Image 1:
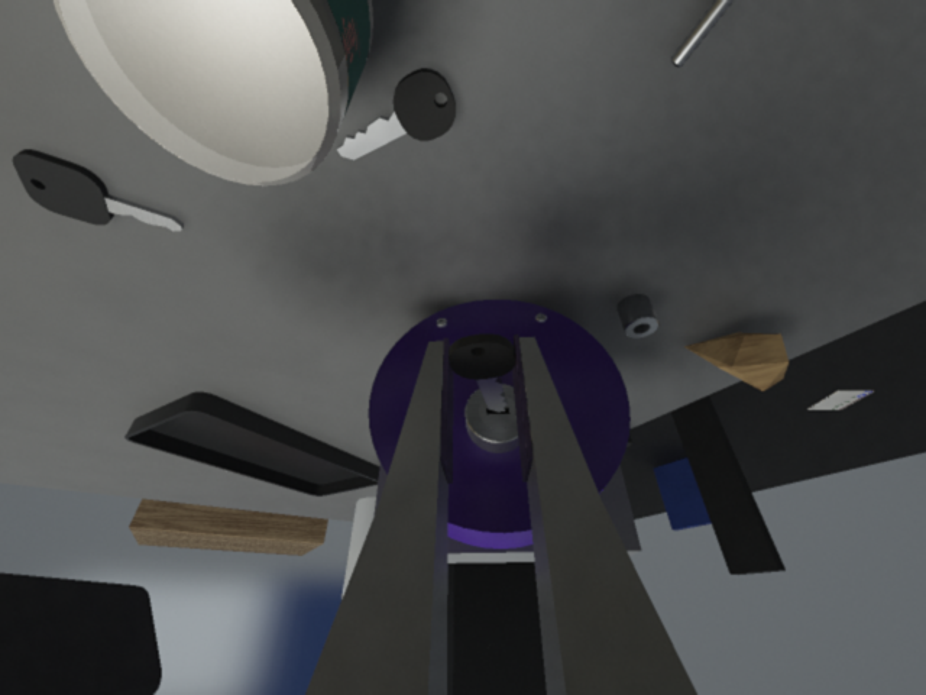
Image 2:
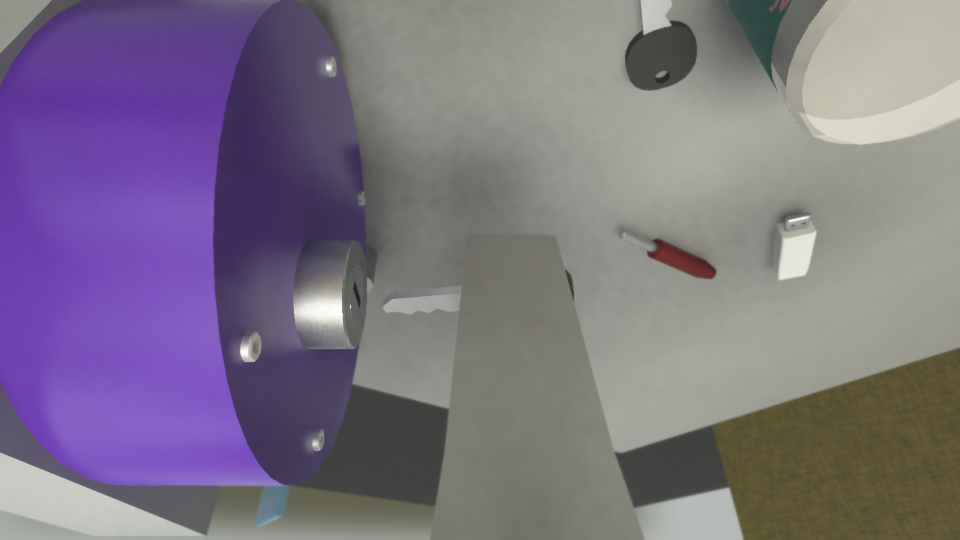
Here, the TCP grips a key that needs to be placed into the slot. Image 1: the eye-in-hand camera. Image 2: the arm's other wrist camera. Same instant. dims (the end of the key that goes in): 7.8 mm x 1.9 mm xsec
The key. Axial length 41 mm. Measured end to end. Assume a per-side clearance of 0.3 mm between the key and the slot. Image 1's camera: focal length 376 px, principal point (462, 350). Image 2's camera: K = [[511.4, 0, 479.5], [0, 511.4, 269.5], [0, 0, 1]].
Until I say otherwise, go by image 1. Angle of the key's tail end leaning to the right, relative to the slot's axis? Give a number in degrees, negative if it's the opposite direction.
-10.4

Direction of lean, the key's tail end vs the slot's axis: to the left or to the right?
left

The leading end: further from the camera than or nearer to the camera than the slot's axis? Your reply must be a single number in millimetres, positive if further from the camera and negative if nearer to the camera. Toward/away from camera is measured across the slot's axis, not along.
-2

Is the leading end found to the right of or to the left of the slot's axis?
right

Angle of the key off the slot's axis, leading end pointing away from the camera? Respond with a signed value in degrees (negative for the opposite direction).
1.4
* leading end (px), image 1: (501, 408)
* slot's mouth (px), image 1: (497, 411)
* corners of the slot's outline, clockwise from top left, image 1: (486, 408), (509, 407), (509, 413), (486, 414)
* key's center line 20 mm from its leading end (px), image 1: (490, 380)
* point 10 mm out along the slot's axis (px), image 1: (498, 397)
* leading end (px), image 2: (384, 305)
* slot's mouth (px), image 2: (356, 294)
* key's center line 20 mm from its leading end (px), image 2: (473, 298)
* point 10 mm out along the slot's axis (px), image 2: (401, 294)
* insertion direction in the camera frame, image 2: [-1.00, -0.01, -0.02]
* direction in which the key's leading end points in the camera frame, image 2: [-0.99, 0.09, 0.13]
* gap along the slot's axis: 6 mm
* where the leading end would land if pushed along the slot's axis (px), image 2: (356, 305)
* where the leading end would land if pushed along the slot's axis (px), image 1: (500, 416)

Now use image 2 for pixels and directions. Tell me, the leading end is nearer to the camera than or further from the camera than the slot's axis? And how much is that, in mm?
0 mm
